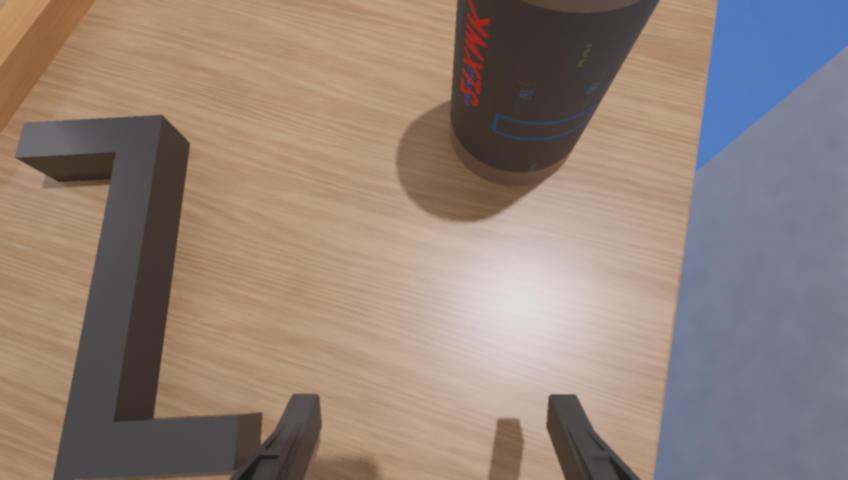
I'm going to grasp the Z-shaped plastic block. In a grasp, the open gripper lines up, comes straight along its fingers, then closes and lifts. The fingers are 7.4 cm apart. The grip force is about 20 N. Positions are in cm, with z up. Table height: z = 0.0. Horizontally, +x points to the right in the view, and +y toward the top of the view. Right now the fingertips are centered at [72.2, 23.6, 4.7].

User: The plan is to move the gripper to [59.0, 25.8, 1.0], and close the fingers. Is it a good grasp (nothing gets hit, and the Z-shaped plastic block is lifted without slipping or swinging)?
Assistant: Yes.

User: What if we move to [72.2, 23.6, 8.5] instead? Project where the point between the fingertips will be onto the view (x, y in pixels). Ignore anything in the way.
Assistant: [433, 417]

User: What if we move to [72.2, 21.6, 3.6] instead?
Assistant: [433, 471]

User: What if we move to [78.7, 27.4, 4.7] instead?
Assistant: [616, 295]

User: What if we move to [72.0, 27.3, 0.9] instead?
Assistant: [428, 315]

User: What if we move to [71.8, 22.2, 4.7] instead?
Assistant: [421, 456]

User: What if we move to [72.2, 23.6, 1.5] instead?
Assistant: [433, 407]
